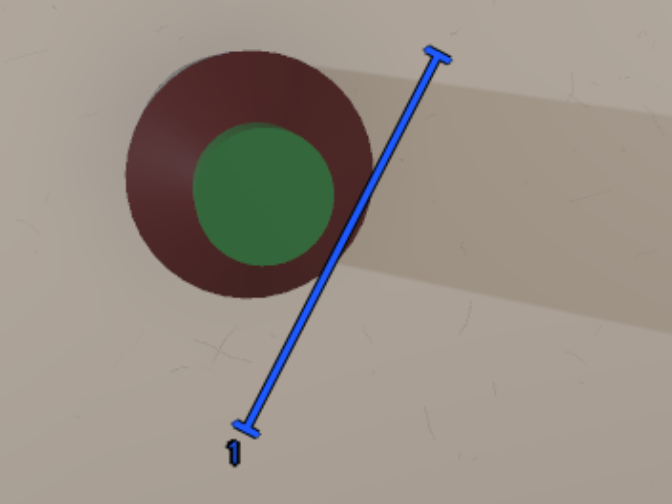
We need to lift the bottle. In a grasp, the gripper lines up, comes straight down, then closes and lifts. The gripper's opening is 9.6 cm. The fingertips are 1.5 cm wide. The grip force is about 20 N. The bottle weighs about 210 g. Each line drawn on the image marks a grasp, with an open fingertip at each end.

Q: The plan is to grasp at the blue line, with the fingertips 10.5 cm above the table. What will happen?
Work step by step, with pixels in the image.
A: Open fingertips: (246, 428) and (438, 54)
Way in: clear.
The fingers overlap it by 0.2 cm from their tips.
They meet a corner or a slope.
That's too steep for friction to hold.
Answer: It slips out as the fingers close.
